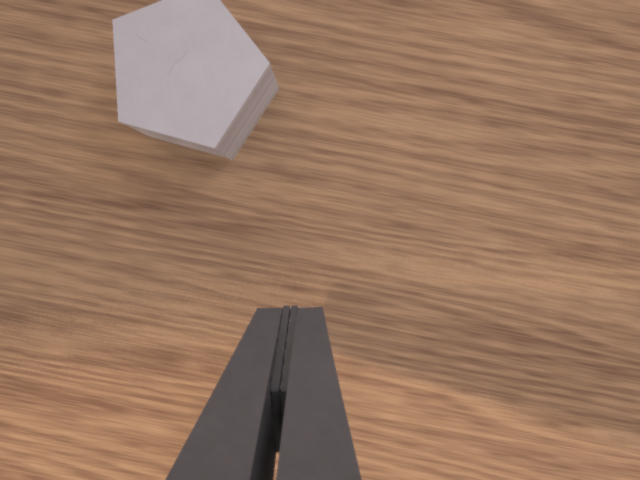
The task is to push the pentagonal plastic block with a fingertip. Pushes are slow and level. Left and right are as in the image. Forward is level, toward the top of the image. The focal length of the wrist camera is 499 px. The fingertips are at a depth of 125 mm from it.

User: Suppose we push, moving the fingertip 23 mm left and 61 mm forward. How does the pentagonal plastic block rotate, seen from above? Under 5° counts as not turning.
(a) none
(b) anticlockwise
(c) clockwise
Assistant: a

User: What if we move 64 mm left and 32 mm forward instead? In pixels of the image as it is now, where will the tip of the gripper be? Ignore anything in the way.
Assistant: [35, 206]

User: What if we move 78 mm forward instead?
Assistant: [291, 16]
